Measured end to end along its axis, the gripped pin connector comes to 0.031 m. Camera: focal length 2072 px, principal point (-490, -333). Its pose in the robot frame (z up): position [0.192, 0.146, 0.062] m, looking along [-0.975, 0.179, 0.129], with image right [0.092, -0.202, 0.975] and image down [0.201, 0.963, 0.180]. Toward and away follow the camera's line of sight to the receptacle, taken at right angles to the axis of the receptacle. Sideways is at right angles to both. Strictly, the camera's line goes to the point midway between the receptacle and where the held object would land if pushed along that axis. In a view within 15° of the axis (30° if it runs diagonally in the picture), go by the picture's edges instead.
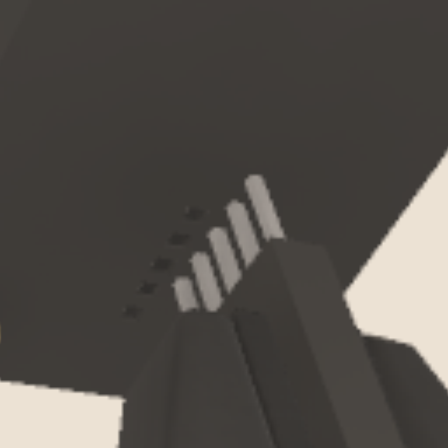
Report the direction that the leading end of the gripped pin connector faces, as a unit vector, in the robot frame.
[-0.91, -0.41, 0.00]

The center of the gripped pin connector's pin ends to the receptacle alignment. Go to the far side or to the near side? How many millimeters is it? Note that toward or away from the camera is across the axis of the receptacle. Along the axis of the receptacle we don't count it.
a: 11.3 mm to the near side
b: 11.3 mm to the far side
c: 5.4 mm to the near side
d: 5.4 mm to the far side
d

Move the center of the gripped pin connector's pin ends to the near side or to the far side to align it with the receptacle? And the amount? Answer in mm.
Far side, 5.4 mm

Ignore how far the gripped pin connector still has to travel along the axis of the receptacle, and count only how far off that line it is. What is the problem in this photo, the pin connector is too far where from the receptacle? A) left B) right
B

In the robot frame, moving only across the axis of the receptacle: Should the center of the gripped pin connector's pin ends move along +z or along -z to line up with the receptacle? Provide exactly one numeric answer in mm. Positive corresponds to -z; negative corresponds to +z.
+0.1

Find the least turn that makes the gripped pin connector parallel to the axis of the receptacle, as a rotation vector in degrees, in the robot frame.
[0, 0, 0]

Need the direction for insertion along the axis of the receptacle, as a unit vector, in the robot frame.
[-0.91, -0.41, 0.00]

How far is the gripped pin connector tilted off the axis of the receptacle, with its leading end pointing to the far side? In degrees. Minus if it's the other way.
0.0

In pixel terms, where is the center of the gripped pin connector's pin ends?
(216, 231)

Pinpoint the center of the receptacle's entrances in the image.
(163, 265)

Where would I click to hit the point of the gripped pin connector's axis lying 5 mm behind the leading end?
(239, 297)

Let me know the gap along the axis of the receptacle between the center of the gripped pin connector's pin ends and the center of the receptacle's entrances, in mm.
2.5 mm

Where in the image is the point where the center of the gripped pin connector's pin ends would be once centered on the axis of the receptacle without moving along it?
(172, 297)

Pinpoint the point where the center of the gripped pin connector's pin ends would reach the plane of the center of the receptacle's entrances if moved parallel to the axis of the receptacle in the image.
(205, 200)
